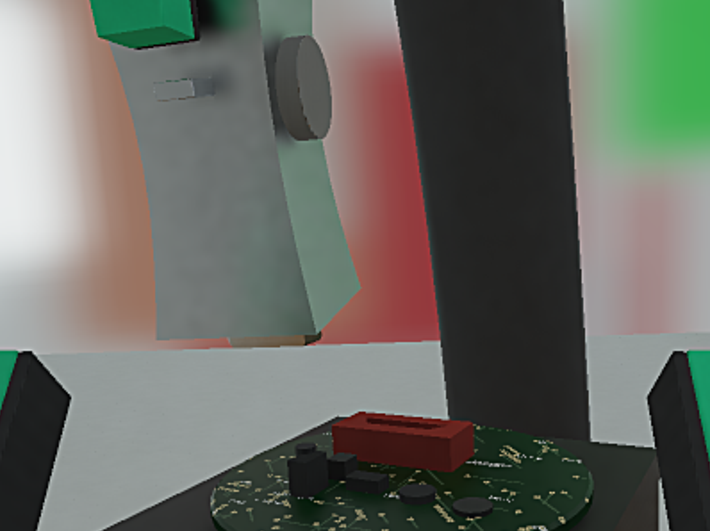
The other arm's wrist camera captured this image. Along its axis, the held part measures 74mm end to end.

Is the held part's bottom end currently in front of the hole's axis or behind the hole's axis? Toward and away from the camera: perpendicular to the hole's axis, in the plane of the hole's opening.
in front
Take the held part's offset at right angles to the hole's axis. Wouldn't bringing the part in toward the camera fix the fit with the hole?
No
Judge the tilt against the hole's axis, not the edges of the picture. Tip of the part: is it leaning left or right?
Right.
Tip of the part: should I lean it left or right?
Left.
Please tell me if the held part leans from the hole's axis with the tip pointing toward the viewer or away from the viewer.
away
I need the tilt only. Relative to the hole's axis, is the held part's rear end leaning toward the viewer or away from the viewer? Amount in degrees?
8° toward
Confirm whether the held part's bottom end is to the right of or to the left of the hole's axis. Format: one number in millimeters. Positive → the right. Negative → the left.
-26.0
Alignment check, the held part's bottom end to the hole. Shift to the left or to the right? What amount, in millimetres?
26.0 mm right
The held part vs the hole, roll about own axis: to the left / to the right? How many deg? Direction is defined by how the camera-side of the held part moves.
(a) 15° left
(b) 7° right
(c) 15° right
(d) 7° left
c
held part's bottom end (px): [271, 344]
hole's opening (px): [401, 423]
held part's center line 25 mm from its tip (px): [249, 217]
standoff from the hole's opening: 22.6 mm
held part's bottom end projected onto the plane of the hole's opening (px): [280, 455]
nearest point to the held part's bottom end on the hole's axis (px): [397, 324]
